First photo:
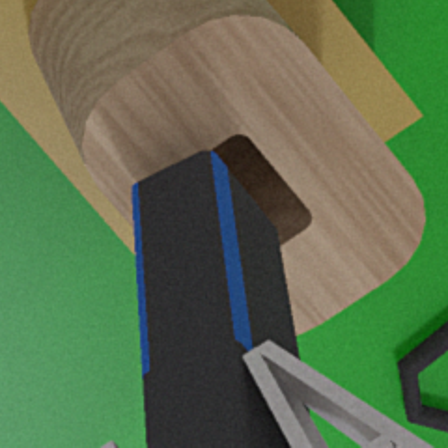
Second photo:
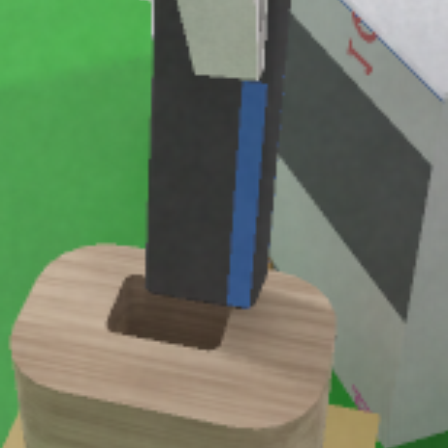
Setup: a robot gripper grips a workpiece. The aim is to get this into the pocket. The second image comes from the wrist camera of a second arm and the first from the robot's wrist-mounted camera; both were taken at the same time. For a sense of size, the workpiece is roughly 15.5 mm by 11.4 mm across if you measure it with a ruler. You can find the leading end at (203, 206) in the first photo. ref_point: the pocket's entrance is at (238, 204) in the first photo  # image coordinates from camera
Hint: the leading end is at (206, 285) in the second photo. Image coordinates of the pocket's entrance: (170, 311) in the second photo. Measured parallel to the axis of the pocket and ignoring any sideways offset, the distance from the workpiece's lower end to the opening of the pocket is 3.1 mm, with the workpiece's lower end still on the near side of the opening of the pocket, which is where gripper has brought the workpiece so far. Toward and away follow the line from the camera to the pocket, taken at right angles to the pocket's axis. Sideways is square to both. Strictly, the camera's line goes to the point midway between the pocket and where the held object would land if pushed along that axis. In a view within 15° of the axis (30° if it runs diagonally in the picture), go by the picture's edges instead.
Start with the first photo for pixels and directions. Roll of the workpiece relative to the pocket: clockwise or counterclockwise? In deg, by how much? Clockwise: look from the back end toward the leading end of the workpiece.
Clockwise, 1°
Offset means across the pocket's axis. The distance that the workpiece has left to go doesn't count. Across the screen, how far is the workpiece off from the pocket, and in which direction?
3.7 mm to the left
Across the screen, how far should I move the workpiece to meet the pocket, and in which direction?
3.7 mm to the right
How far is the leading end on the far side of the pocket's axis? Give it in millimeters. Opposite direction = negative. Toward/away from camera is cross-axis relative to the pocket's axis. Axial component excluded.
-3.9
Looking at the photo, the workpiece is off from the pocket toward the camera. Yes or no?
Yes
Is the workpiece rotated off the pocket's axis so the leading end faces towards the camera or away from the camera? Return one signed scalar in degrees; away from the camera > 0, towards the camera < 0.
-3
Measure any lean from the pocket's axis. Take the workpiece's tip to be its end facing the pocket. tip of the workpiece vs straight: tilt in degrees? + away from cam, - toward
-3°
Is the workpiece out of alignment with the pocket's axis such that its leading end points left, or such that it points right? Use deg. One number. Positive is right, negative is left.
+15
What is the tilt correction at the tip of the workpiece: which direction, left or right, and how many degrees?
Left, 15°
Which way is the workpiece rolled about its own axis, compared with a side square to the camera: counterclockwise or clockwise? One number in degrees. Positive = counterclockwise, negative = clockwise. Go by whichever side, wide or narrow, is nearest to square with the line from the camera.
+27
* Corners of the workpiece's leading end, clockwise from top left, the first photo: (136, 184), (206, 150), (270, 228), (200, 260)
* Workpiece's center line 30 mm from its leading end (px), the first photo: (224, 385)
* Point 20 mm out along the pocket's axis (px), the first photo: (293, 291)
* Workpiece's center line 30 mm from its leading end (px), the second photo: (218, 84)
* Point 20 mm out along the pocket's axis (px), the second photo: (168, 202)
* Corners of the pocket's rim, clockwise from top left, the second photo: (127, 272), (237, 291), (218, 352), (102, 330)
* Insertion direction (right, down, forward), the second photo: [0.06, 0.77, 0.63]
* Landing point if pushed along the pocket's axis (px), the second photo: (206, 301)
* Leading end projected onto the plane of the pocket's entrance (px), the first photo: (196, 194)
